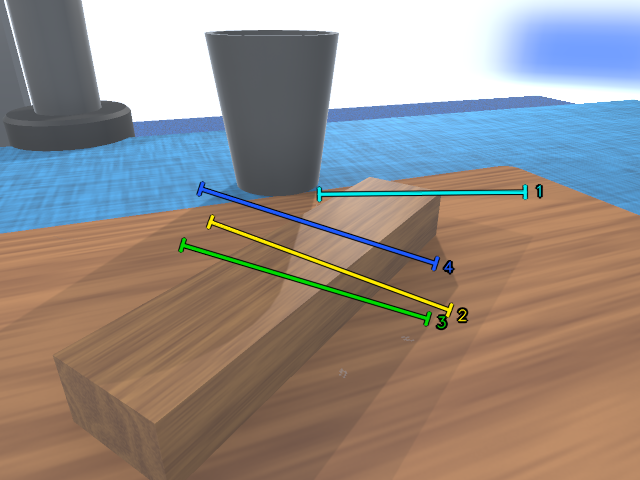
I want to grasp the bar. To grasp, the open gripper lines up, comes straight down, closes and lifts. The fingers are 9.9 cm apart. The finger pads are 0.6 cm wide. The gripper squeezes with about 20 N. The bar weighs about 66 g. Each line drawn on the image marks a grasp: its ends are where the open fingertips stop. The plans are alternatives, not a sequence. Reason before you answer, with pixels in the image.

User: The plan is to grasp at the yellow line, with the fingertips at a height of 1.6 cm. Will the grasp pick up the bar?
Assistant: Open fingertips: (210, 221) and (449, 310)
Way in: clear.
The fingers overlap it by 0.5 cm from their tips.
Width at the pads: 3.5 cm
Once gripped, the pads press on it head-on.
Weight: about 66 g
Center of mass: (308, 274), 0.1 cm horizontally from the middle of where it's gripped
The pads can hold that.
Answer: Yes

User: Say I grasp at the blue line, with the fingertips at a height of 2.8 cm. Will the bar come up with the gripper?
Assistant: Open fingertips: (200, 188) and (435, 263)
Way in: clear.
Between the pads: nothing. They close 0.7 cm short of it.
Answer: No

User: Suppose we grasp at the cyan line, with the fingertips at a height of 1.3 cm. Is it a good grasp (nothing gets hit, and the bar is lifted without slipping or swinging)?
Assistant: Open fingertips: (319, 194) and (525, 192)
Way in: clear.
The fingers overlap it by 0.8 cm from their tips.
They only catch its edge, so the first finger pushes it aside.
Answer: No
